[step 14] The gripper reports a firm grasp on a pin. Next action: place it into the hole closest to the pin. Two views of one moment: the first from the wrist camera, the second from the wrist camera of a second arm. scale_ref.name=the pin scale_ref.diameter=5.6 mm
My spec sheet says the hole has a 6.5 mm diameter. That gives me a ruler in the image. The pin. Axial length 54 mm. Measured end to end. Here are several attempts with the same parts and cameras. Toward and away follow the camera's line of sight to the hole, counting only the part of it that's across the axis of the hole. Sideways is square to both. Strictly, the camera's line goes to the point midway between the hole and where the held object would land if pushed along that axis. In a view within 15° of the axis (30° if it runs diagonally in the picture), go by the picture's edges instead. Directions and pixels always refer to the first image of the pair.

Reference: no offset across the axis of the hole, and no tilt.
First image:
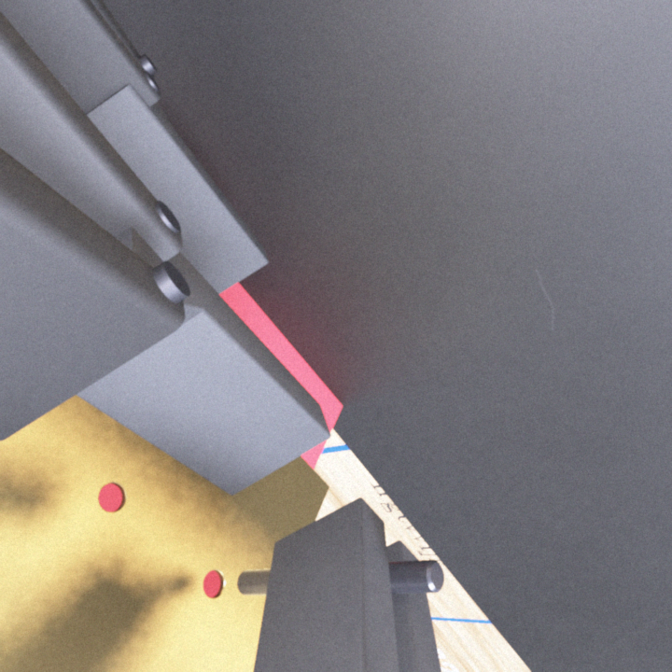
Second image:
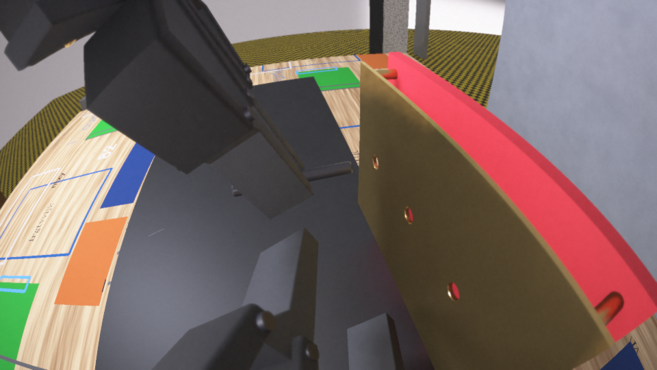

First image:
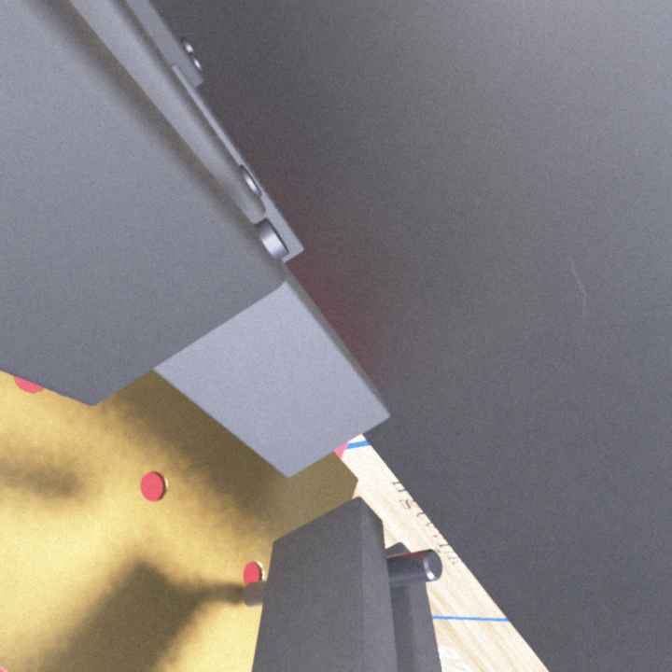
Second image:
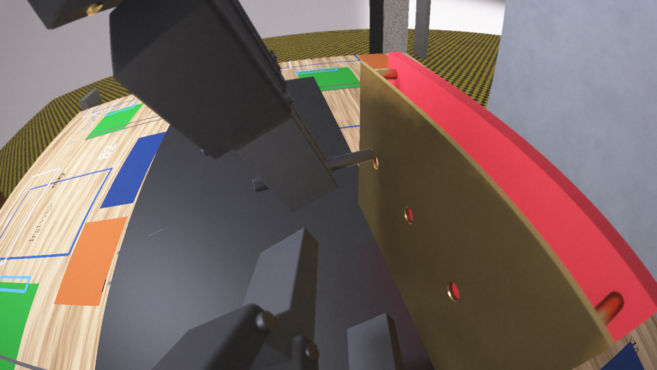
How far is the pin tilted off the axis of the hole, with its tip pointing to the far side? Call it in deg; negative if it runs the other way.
3
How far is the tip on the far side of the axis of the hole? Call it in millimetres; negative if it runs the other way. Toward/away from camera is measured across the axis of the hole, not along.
-3.0
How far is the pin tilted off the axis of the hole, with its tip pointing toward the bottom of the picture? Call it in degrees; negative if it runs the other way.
4
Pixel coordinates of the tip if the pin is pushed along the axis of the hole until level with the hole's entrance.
x=244, y=595
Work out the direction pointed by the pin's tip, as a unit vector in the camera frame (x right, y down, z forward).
[-0.71, 0.38, 0.59]
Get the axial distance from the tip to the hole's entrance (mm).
2.1 mm

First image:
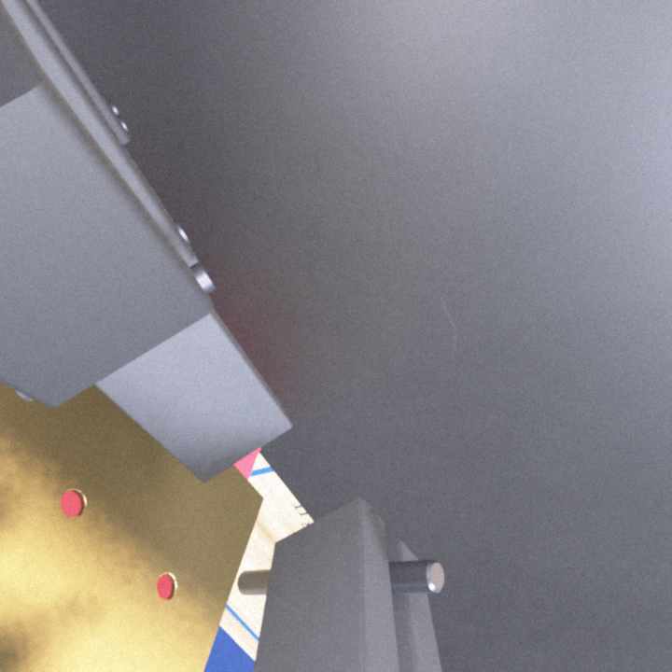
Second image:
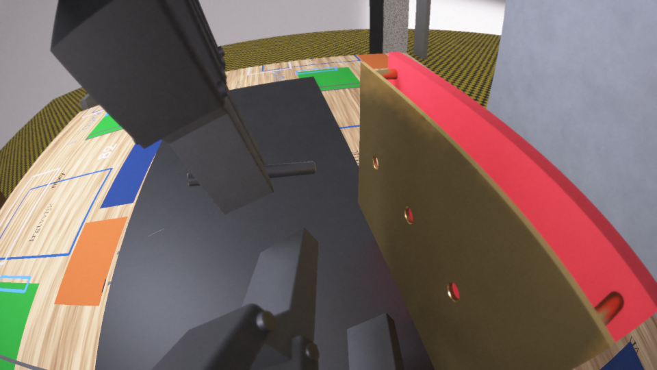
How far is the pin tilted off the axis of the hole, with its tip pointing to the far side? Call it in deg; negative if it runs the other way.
11
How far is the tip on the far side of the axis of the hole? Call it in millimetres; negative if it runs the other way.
-2.7
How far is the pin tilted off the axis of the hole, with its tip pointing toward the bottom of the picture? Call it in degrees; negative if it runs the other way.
-5
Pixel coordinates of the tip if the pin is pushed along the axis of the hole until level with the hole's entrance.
x=159, y=599
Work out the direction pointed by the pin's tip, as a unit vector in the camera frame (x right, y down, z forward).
[-0.74, 0.29, 0.60]
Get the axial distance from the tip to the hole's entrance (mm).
28.7 mm

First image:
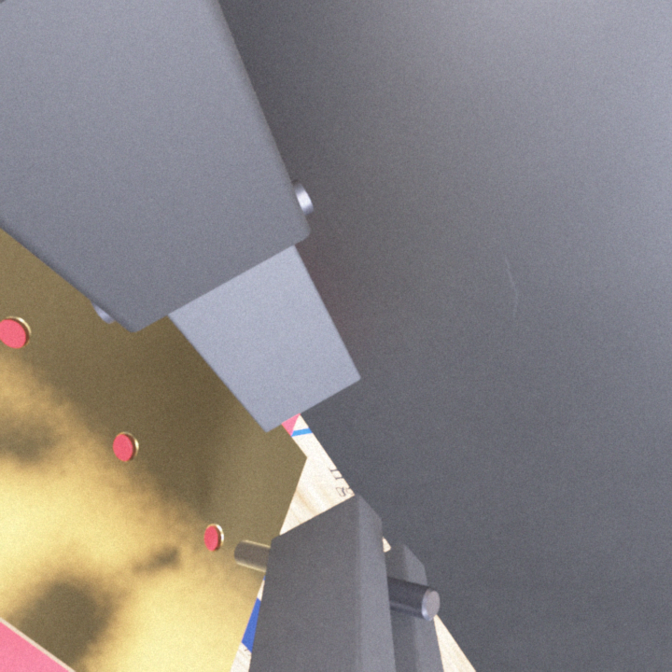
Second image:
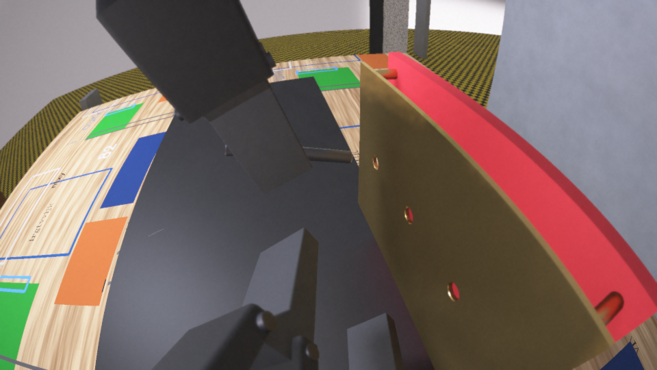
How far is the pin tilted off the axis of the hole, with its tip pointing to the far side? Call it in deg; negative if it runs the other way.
10
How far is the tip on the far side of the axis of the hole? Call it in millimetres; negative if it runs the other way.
-3.5
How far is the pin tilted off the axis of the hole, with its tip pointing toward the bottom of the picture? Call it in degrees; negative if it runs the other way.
-14
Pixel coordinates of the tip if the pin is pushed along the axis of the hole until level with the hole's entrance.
x=205, y=556
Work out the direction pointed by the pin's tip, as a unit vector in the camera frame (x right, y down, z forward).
[-0.75, 0.08, 0.66]
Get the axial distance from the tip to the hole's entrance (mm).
12.1 mm

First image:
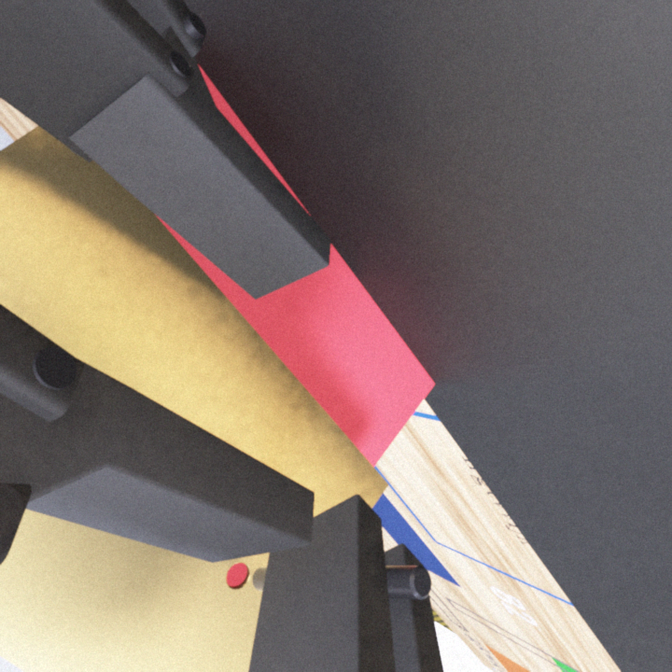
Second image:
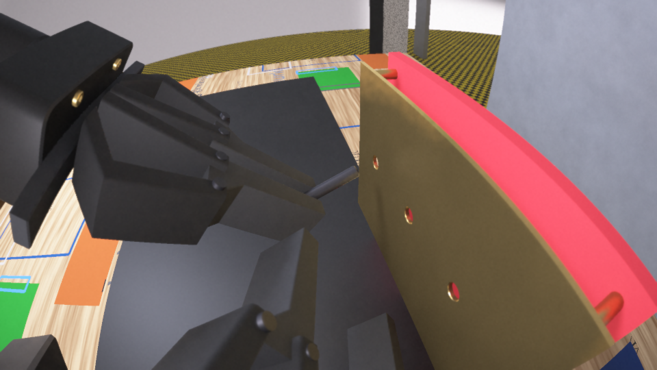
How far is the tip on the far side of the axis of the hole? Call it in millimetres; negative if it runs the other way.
0.1
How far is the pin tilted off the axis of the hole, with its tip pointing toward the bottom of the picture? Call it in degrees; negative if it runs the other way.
17
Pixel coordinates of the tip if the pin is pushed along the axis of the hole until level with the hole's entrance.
x=245, y=566
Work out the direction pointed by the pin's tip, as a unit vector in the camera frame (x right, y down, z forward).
[-0.63, 0.30, 0.72]
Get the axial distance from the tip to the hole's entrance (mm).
9.0 mm

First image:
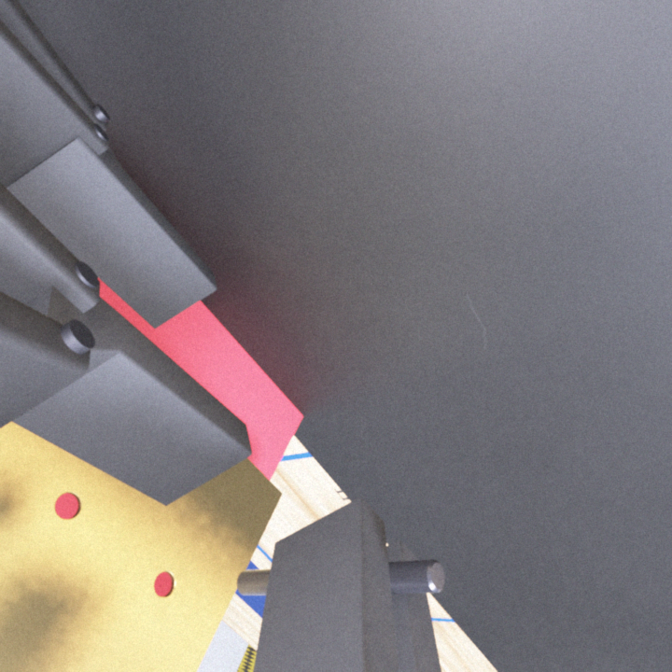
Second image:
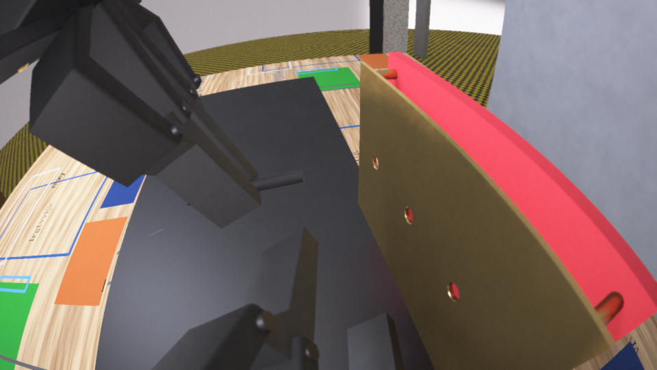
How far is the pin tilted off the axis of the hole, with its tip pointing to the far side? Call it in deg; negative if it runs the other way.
0
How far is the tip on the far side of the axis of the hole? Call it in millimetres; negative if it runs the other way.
-0.1
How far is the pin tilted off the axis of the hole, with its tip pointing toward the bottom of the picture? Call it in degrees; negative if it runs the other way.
0
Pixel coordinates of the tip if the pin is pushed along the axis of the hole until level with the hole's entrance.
x=164, y=585
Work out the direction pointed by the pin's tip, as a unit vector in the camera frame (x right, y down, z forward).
[-0.75, 0.29, 0.60]
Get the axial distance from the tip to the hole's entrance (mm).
34.0 mm
